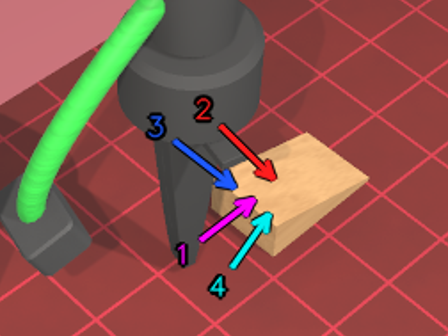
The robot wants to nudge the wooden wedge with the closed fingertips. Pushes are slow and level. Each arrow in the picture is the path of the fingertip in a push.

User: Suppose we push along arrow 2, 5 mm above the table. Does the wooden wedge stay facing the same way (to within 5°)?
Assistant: No.
